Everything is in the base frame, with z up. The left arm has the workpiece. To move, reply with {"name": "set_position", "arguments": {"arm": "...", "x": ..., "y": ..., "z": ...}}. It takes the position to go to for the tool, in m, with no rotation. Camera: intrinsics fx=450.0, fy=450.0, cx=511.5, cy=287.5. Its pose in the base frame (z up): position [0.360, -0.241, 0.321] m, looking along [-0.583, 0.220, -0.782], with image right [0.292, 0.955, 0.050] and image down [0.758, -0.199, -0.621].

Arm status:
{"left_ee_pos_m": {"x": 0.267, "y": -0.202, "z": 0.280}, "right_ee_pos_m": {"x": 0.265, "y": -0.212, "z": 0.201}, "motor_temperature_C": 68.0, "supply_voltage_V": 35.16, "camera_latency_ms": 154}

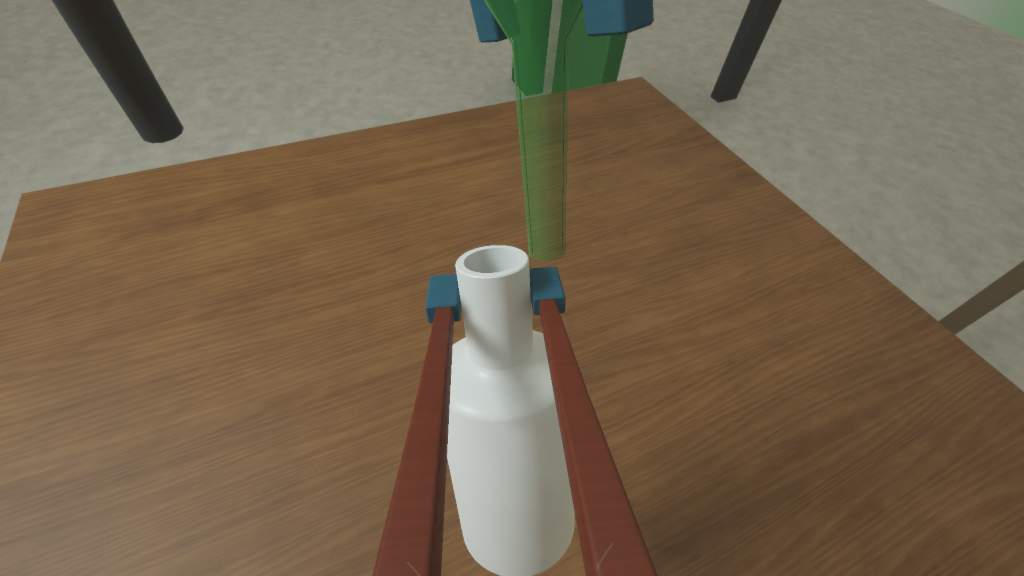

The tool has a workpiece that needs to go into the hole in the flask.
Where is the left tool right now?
{"x": 0.267, "y": -0.202, "z": 0.280}
